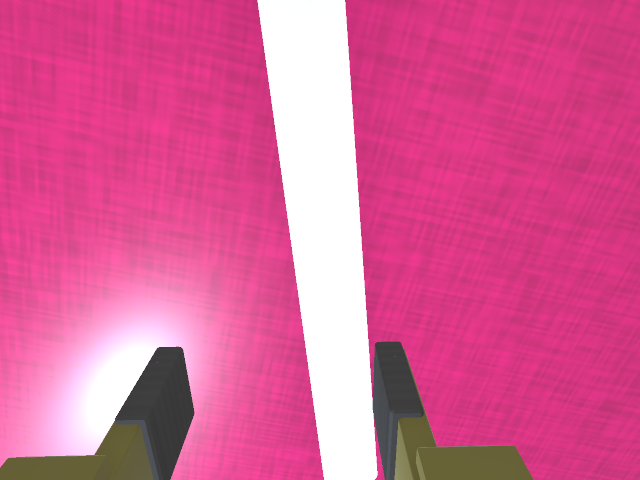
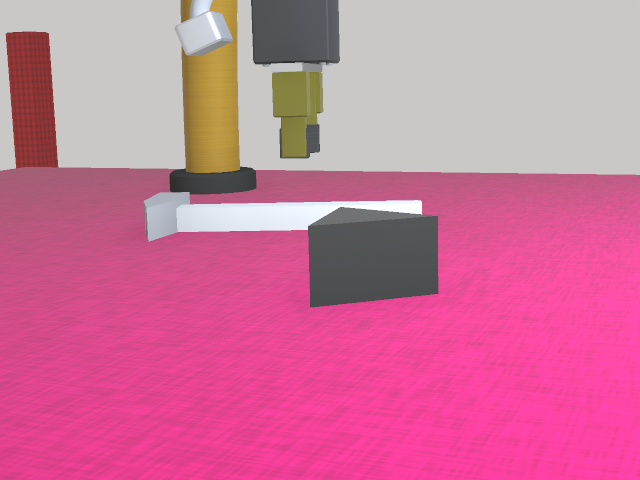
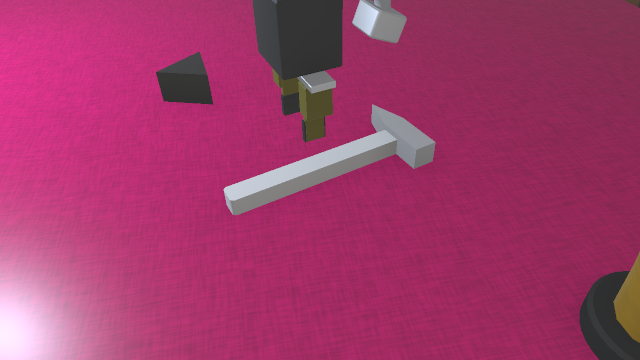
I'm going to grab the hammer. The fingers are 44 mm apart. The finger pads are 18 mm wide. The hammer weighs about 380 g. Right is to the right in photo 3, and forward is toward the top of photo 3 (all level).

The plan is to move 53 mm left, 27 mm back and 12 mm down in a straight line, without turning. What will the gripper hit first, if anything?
Nothing
